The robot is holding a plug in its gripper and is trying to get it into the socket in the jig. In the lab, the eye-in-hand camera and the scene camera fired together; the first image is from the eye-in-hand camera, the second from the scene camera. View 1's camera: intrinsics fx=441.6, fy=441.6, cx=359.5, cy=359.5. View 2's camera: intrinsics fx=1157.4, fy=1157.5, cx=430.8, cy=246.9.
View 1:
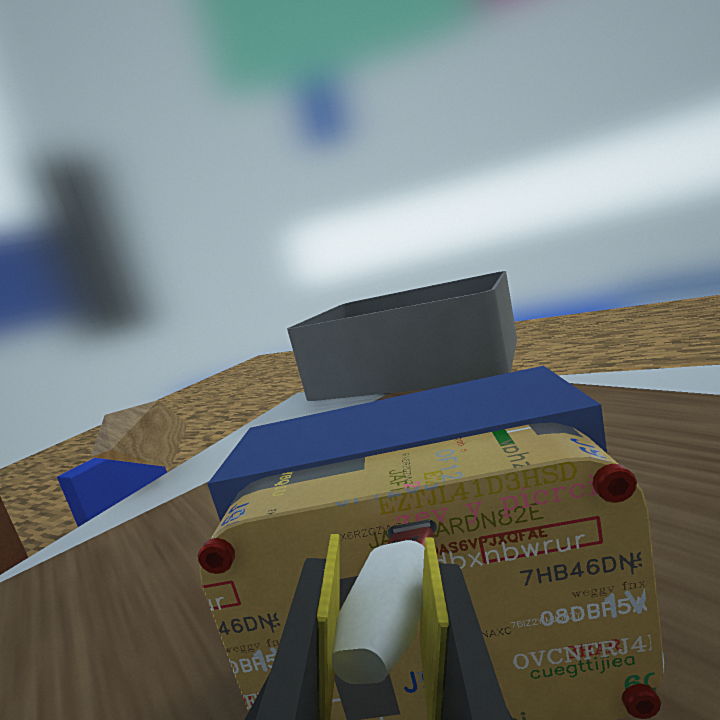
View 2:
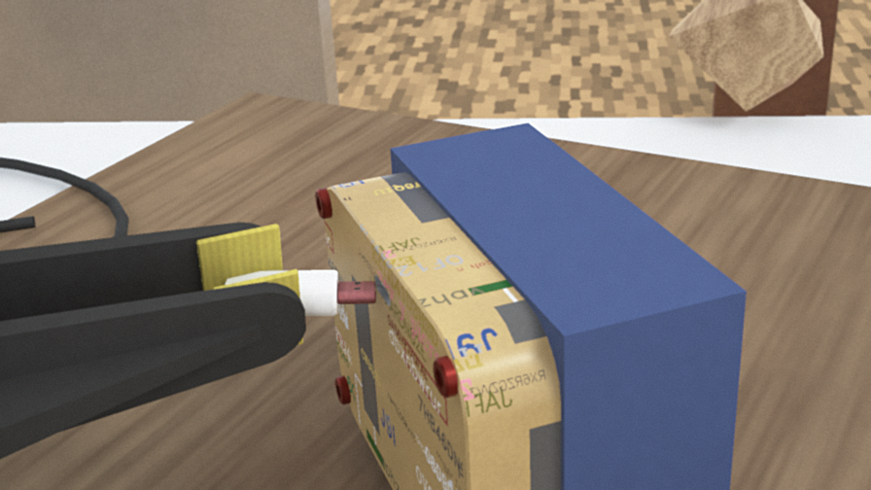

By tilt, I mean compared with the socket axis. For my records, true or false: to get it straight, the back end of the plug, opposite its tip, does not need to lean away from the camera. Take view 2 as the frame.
True

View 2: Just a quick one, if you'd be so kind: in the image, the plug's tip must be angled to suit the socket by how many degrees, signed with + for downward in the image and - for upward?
-12°

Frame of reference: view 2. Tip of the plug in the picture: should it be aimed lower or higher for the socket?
higher

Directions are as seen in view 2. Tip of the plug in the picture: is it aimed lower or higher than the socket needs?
lower
